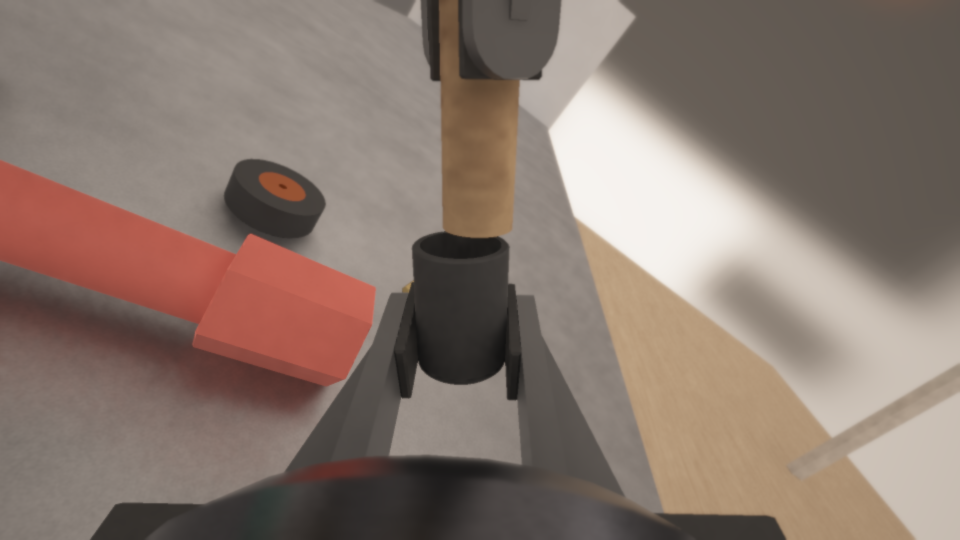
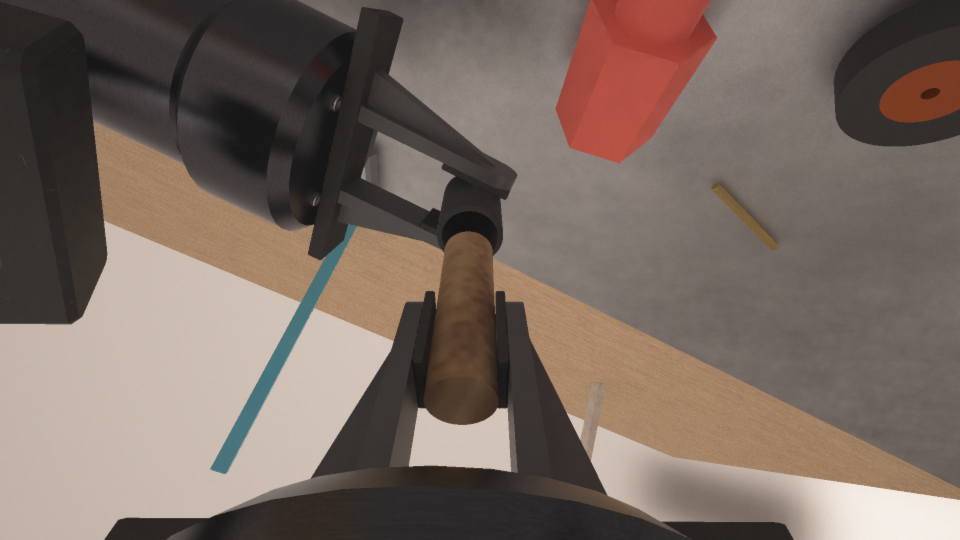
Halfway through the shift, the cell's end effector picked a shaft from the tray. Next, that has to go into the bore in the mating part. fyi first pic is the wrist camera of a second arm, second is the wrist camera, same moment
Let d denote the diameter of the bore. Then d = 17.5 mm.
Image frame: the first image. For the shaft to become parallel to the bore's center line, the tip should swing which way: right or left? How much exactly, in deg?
right, 0.5°
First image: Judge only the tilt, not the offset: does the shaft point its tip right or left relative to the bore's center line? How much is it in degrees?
left, 0.5°
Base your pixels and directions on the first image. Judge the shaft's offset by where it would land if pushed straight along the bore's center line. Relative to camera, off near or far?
Far
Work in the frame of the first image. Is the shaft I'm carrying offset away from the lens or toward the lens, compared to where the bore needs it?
It's offset away from the lens.
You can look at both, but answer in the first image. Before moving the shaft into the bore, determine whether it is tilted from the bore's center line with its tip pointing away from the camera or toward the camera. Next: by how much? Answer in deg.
toward, 0.4°
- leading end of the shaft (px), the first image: (477, 226)
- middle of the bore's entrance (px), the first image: (461, 244)
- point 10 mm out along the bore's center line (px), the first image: (460, 197)
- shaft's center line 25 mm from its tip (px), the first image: (479, 99)
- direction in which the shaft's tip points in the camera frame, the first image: [-0.02, 0.92, 0.38]
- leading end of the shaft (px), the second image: (468, 252)
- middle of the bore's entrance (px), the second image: (469, 236)
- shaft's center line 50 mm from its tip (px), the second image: (462, 379)
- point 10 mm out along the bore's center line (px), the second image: (468, 253)
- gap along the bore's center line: 3.6 mm
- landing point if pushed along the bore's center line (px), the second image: (468, 246)
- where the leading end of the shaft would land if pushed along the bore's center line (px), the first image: (477, 242)
